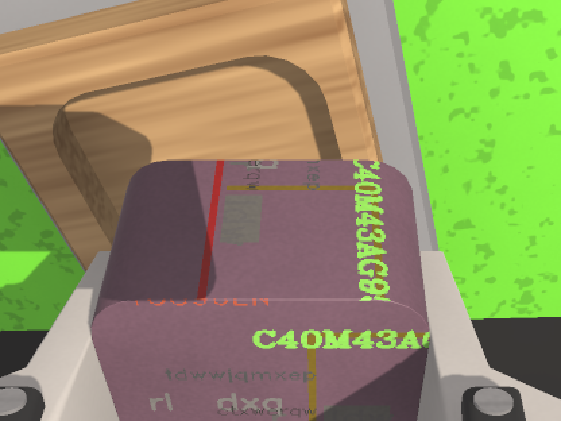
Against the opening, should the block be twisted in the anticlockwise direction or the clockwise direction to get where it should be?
anticlockwise

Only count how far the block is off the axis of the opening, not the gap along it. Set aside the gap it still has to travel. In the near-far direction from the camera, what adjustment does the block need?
Move it farther from the camera.

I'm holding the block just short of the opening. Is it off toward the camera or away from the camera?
It's off toward the camera.

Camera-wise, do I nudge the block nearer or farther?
farther

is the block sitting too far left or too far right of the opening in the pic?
too far right

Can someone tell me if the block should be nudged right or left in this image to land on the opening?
It should be nudged left.

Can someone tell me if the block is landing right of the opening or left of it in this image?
It's landing right of it.

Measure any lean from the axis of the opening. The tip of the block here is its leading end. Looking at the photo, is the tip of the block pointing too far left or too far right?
It's pointing too far left.

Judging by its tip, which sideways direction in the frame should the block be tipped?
Right
